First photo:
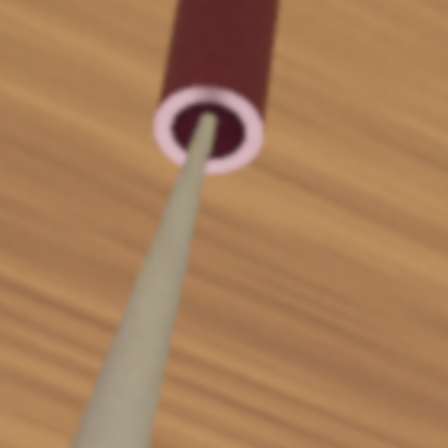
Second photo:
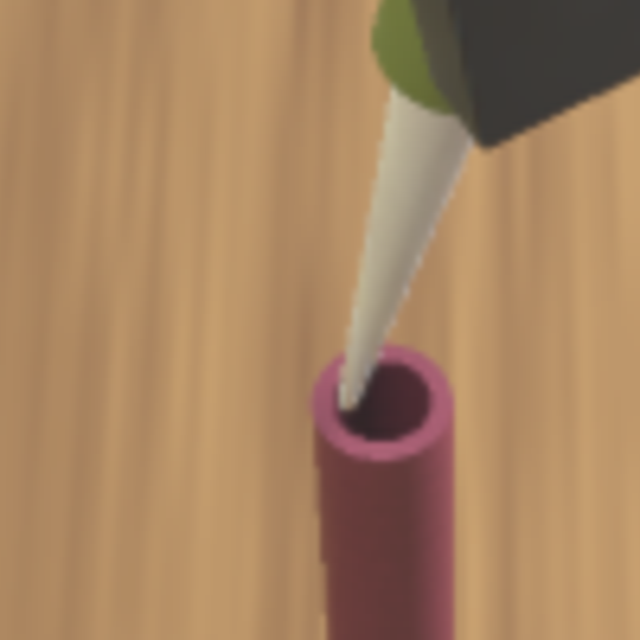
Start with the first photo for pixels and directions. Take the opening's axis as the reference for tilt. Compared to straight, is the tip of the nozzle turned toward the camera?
Yes
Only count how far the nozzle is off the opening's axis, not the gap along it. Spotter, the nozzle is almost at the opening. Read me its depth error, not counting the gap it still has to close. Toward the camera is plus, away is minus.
+2.7 mm
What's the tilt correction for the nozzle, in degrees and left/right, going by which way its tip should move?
6° left
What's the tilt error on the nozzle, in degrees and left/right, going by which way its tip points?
6° right
